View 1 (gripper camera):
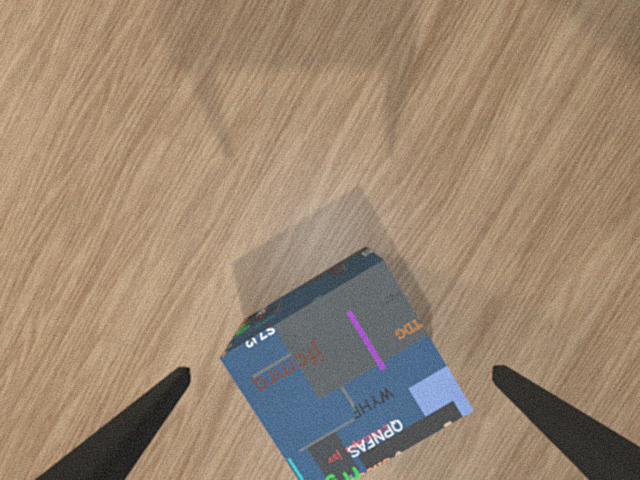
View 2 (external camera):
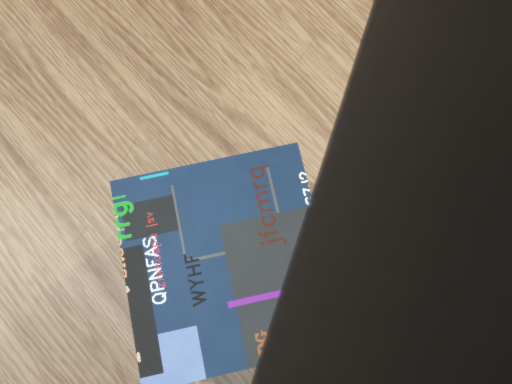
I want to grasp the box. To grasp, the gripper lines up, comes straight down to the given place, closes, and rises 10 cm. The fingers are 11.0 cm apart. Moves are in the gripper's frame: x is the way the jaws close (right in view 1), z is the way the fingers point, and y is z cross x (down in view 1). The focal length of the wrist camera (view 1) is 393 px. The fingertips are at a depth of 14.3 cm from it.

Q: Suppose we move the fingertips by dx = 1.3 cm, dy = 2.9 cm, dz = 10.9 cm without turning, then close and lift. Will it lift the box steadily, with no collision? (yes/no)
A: no

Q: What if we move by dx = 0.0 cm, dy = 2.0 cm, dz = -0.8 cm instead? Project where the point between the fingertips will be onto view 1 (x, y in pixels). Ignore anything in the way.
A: [343, 440]

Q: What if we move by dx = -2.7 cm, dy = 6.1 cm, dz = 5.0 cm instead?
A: [280, 449]

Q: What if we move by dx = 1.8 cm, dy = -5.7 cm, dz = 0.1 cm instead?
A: [392, 218]

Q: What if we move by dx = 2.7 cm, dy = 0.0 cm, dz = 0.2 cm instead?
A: [413, 371]
